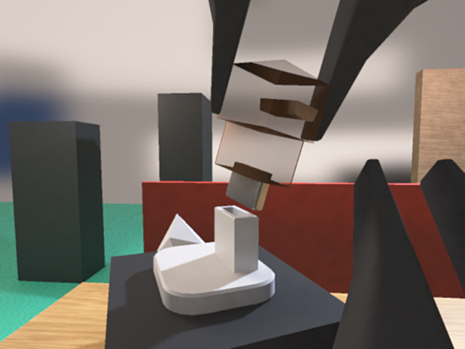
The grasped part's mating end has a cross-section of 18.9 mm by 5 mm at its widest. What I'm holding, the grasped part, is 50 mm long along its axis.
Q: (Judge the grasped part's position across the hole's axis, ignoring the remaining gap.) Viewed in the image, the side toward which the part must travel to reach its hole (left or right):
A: Left
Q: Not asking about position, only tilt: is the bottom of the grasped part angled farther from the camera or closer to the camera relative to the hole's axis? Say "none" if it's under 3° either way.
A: none
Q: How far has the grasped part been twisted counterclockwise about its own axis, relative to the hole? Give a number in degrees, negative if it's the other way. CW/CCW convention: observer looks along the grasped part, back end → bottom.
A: 16.0
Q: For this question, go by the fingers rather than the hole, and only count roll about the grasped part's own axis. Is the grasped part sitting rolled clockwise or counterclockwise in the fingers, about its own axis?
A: counterclockwise
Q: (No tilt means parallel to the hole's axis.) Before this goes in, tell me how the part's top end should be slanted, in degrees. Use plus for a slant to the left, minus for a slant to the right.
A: +15.6°
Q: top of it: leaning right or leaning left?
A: right
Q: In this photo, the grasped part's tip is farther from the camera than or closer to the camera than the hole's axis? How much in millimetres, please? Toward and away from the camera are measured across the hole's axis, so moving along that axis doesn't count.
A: farther, 1.4 mm
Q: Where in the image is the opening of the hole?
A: [234, 211]
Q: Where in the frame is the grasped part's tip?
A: [242, 202]
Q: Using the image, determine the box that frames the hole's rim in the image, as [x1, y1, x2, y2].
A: [222, 206, 249, 216]
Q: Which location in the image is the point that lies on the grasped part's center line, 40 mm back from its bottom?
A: [271, 100]
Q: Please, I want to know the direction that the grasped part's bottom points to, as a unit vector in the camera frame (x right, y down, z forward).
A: [-0.27, 0.96, 0.11]
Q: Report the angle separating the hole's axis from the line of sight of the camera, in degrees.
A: 78.6°
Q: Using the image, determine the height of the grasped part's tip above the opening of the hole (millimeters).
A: 3.2 mm
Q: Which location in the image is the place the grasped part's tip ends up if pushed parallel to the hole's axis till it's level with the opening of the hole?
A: [242, 210]
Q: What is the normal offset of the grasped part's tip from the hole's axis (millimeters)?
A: 3.3 mm
